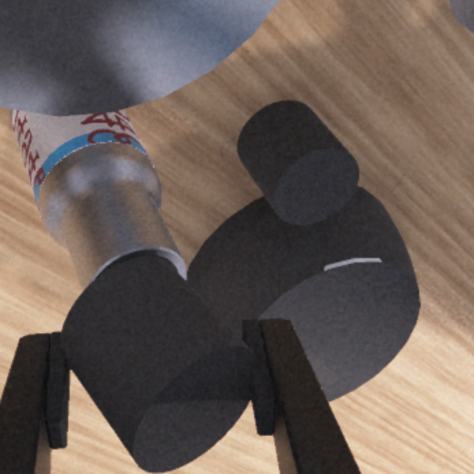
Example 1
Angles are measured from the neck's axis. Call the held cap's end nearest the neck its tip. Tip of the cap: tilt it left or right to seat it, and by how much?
Right by 15°
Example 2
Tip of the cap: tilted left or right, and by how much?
Left by 15°
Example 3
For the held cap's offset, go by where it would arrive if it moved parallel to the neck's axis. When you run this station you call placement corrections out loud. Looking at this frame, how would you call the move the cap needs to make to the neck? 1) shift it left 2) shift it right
2
